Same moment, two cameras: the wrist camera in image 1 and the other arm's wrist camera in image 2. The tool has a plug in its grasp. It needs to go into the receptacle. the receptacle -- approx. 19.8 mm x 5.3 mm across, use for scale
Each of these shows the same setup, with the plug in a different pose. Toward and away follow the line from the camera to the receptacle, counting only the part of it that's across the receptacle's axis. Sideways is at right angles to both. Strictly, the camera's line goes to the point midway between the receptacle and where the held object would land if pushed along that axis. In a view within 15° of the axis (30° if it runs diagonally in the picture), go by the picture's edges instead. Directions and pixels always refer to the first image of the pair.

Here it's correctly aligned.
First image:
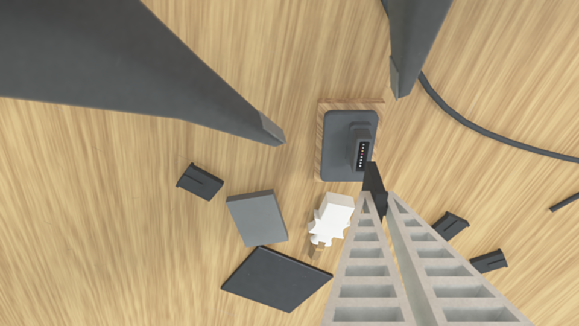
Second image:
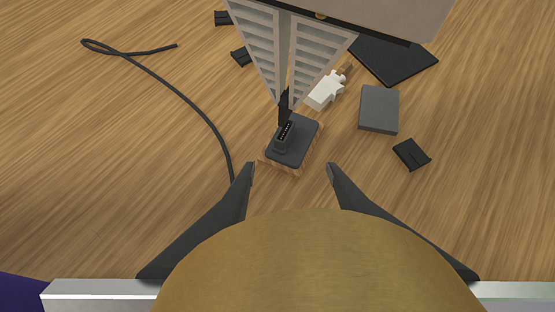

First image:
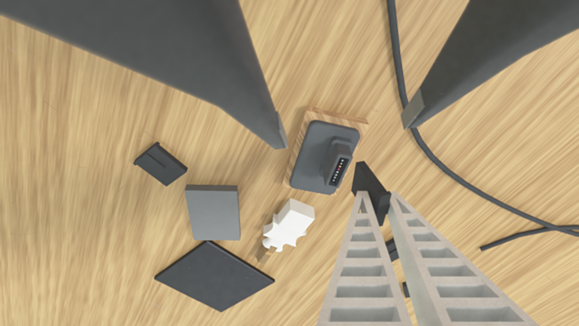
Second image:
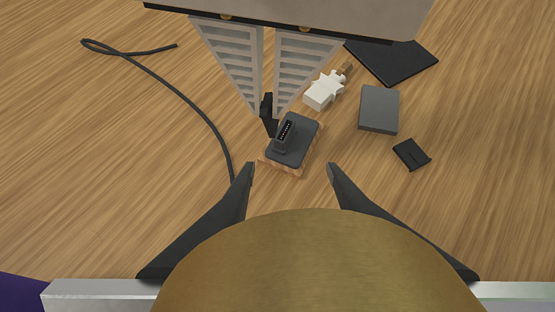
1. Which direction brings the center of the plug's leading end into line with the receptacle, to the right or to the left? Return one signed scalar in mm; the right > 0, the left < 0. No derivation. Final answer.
-8.8
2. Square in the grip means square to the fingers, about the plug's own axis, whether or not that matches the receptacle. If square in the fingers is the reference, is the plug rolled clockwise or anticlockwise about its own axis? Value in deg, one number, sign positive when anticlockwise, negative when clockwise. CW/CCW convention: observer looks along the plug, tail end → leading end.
0
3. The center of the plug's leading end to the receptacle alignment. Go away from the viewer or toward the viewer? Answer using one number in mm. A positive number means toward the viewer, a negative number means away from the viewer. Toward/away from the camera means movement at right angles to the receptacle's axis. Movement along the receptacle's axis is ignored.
-6.3
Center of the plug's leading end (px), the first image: x=357, y=175
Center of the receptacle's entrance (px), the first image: x=338, y=172
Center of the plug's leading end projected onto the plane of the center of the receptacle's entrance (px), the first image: x=352, y=159

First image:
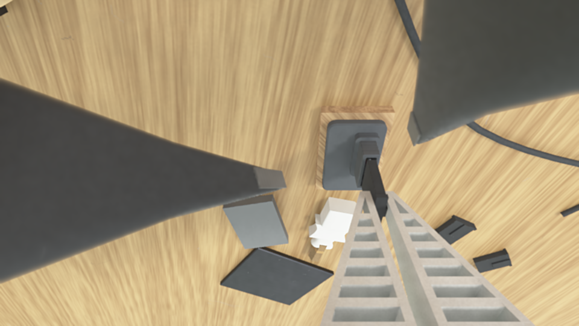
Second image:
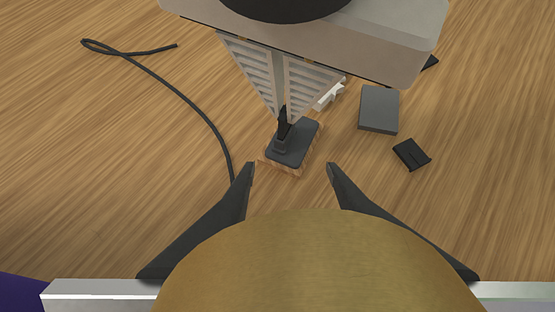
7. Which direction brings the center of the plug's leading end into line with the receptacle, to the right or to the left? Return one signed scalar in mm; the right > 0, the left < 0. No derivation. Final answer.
0.0
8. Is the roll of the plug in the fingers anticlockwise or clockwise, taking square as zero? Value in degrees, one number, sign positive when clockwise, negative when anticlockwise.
0
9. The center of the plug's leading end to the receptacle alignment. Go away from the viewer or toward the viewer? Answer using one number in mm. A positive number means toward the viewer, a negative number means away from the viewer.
0.0
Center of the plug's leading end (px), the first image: x=368, y=173
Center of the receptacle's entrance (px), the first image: x=368, y=172
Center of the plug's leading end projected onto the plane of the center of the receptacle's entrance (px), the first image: x=368, y=172

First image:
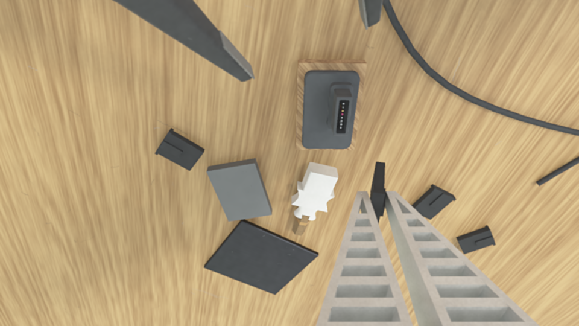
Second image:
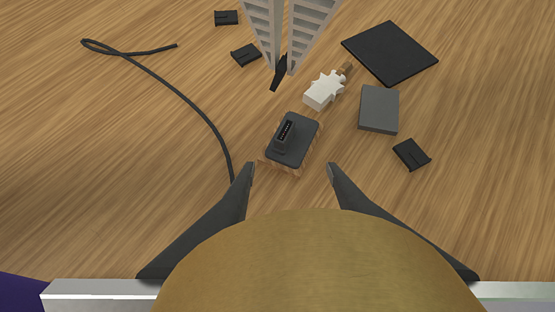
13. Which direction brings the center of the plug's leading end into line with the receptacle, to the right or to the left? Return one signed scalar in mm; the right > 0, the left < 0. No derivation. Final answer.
-7.8
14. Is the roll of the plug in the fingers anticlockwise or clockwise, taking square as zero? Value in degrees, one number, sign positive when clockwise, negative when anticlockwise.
0
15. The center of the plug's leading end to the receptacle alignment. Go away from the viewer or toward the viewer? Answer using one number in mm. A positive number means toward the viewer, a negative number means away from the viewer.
+23.9
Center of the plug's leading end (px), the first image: x=377, y=177
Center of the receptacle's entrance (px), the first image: x=342, y=117
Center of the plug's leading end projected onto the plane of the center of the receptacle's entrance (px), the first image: x=367, y=148

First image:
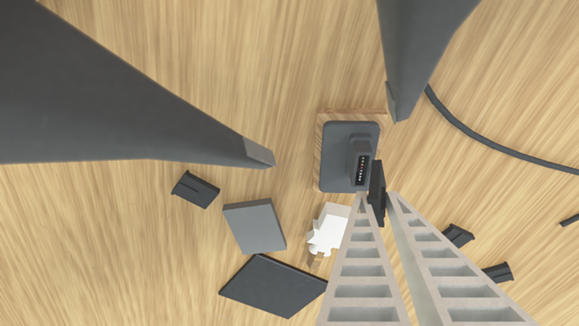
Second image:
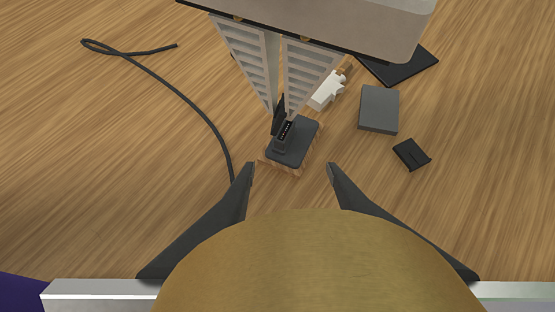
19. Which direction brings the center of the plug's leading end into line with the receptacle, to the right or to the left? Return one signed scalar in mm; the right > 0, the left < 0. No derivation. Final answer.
-8.0
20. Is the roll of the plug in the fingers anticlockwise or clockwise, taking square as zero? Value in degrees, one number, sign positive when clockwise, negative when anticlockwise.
-18
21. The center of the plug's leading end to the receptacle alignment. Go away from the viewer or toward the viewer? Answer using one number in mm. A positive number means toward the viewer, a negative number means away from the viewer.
-1.2
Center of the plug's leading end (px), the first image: x=379, y=172
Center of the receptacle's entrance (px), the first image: x=361, y=171
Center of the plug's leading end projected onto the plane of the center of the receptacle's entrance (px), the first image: x=377, y=165

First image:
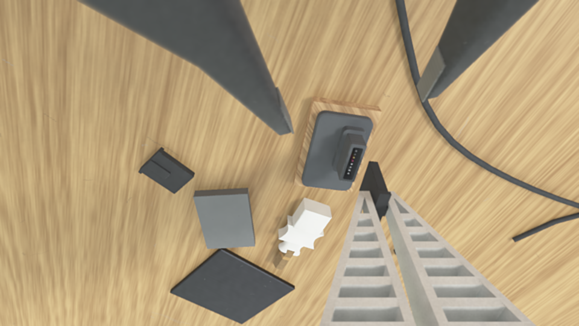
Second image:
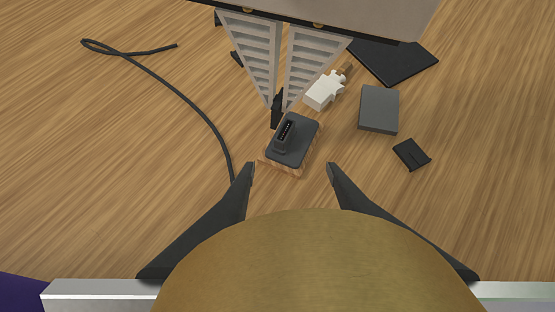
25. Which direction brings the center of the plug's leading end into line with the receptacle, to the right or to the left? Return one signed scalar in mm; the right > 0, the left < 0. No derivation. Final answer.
-5.1
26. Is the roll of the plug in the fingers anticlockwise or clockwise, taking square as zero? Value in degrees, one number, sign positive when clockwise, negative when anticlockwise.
+8
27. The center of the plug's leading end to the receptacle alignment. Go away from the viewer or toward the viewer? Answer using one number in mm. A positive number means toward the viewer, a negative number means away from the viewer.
+5.5
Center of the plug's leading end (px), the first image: x=368, y=176
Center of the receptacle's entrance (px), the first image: x=352, y=164
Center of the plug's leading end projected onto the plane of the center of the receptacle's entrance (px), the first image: x=365, y=169
